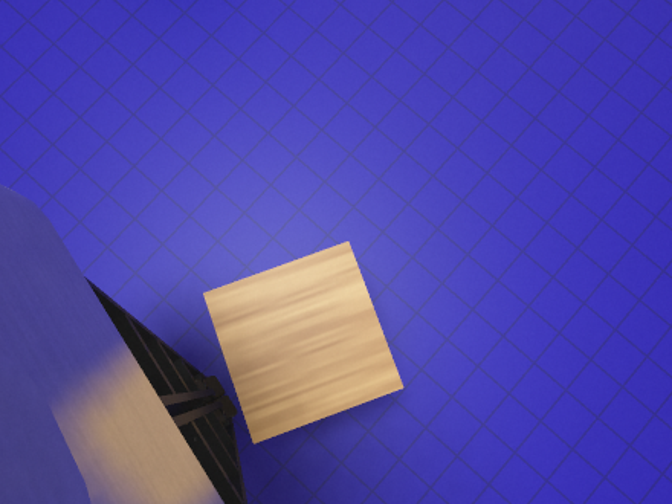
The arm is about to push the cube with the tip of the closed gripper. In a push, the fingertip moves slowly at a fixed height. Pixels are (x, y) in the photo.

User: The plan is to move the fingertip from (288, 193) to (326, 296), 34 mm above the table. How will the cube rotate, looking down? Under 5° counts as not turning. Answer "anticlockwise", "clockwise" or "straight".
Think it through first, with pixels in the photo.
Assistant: In the photo, it goes mostly down.
The center of mass is at (305, 341).
The push's line passes right of the center of mass.
Pushing down, right of the center of mass, turns it clockwise.
Answer: clockwise
